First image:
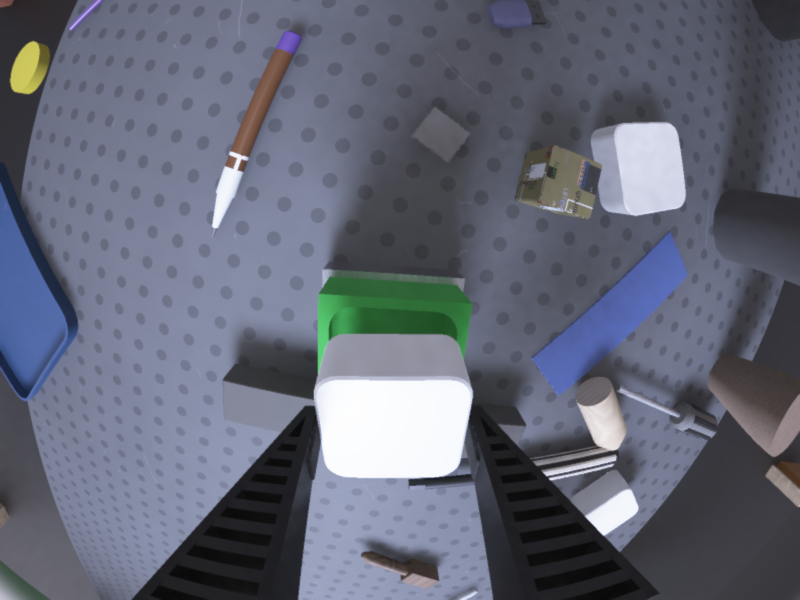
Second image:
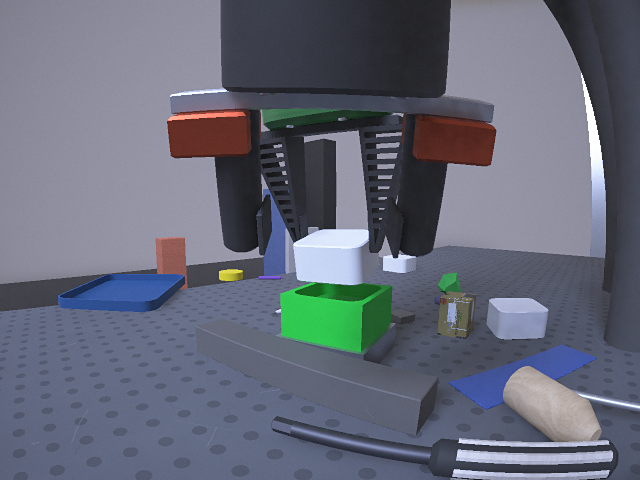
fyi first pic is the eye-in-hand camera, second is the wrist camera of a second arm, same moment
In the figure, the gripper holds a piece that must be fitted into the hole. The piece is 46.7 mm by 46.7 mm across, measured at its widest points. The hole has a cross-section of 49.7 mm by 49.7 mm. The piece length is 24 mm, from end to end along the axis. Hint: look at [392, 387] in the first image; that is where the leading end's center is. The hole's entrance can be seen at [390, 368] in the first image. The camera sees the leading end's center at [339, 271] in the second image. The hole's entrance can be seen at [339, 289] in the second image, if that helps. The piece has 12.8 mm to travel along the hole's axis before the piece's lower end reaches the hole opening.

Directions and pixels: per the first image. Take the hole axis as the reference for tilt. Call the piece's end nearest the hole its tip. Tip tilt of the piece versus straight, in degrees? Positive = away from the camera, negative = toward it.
-10°
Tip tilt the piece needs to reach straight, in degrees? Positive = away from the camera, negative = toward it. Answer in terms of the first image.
+10°
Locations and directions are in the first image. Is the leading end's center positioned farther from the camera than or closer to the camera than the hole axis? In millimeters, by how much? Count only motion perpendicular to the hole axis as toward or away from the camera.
1 mm farther
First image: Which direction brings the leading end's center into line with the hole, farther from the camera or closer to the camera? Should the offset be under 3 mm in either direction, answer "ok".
ok
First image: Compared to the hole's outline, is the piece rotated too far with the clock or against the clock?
against
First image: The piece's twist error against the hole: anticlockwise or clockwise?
The twist error is anticlockwise.
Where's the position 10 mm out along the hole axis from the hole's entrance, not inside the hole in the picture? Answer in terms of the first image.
[391, 381]
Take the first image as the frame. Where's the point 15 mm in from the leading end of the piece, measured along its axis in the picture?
[392, 415]
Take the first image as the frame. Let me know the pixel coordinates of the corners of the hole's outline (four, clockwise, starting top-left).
[329, 305], [460, 313], [444, 421], [328, 416]
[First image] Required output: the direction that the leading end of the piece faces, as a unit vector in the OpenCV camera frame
[-0.03, -0.44, 0.90]
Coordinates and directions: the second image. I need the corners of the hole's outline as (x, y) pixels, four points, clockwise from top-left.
[289, 293], [324, 280], [385, 286], [358, 302]
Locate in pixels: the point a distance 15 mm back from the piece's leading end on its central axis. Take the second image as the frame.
[337, 250]
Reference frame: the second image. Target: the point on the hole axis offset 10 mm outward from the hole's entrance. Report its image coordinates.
[339, 275]
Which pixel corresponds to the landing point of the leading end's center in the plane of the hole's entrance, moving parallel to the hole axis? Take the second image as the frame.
[339, 290]
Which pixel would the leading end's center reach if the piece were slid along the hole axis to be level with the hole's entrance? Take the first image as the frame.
[391, 371]
